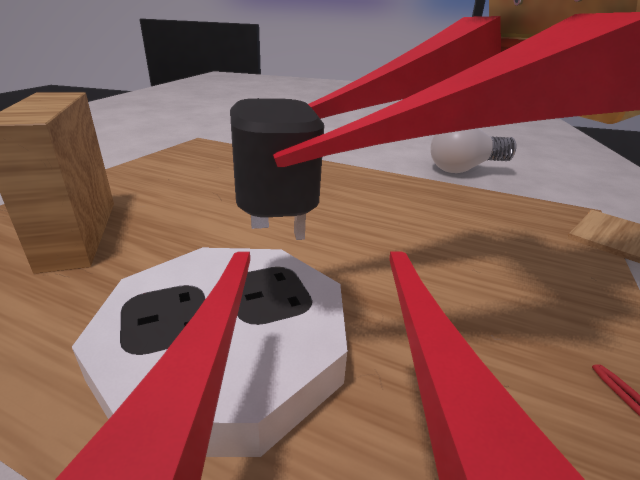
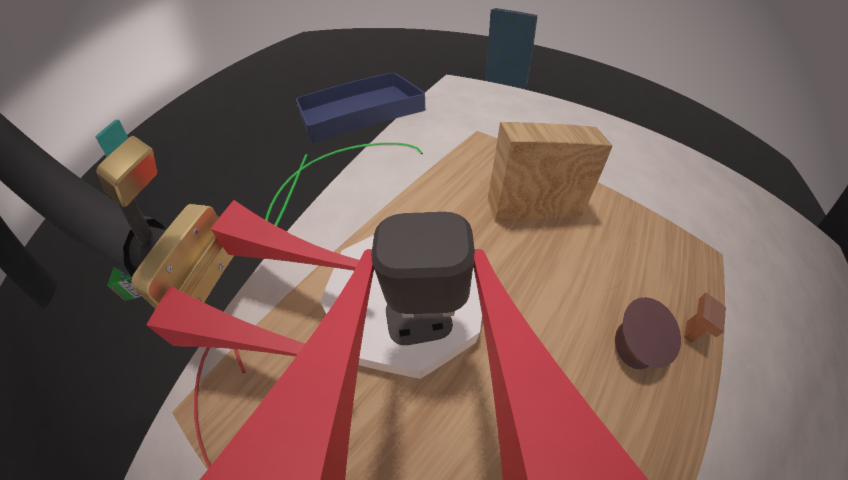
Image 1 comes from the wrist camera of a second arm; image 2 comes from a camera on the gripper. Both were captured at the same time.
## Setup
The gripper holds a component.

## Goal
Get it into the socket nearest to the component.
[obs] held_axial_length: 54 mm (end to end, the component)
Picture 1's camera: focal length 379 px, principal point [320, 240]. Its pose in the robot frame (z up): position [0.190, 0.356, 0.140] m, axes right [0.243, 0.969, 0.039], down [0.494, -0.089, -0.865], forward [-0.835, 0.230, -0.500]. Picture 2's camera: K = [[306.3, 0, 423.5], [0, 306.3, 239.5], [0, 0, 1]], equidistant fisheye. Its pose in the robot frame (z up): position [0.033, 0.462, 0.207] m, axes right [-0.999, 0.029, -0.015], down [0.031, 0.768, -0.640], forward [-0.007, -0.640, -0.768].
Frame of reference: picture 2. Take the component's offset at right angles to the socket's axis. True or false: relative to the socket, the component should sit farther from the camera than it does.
True

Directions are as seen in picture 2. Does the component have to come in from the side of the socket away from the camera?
No

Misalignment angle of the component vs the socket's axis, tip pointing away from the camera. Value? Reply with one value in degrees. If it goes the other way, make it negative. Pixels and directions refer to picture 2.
1

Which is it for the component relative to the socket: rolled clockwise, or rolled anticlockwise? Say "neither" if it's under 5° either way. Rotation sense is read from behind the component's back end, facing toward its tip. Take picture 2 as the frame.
Clockwise
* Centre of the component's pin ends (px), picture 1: [275, 225]
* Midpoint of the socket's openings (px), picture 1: [268, 292]
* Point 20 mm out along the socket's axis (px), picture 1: [267, 259]
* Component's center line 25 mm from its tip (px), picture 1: [275, 177]
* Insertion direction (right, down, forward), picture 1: [-0.04, 0.87, 0.50]
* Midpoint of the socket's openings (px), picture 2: [418, 317]
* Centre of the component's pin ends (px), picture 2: [428, 298]
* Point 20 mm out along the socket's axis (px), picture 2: [417, 303]
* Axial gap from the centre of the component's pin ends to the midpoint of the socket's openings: 34 mm
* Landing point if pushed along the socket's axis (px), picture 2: [428, 323]
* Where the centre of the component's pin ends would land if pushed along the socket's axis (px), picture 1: [276, 283]
